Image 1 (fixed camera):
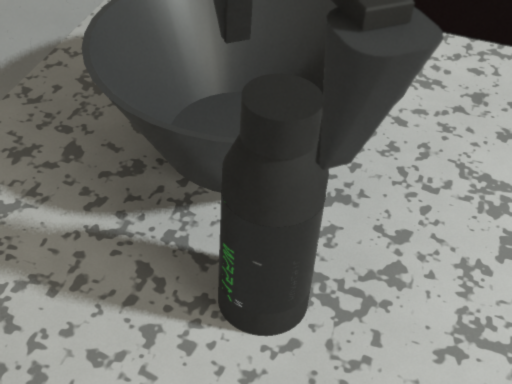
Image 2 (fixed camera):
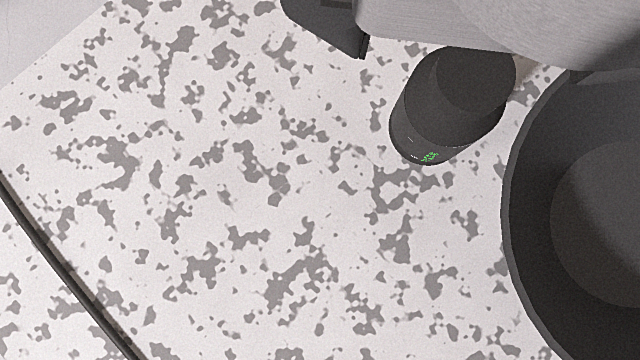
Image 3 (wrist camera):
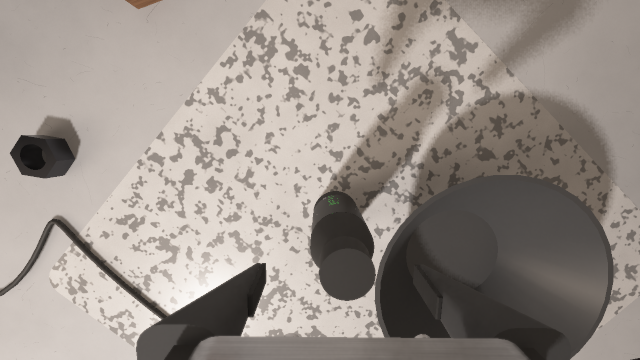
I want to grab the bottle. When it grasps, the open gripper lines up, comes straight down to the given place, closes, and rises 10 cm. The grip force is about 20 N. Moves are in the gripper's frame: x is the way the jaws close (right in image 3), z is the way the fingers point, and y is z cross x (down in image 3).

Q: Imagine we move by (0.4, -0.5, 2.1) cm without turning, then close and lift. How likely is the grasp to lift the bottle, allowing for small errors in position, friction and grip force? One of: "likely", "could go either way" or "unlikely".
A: could go either way

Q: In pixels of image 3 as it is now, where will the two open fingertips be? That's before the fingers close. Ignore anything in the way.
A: (280, 243) and (408, 245)

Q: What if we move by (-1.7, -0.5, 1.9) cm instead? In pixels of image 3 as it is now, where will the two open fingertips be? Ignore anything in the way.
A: (242, 245) and (371, 246)

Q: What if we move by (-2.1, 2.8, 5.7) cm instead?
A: (254, 268) and (353, 269)

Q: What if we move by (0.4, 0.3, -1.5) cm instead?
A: (268, 296) and (434, 297)

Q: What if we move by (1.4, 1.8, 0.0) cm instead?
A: (296, 307) and (439, 308)

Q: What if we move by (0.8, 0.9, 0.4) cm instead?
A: (285, 284) and (425, 285)

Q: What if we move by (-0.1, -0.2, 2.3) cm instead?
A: (272, 248) and (396, 249)
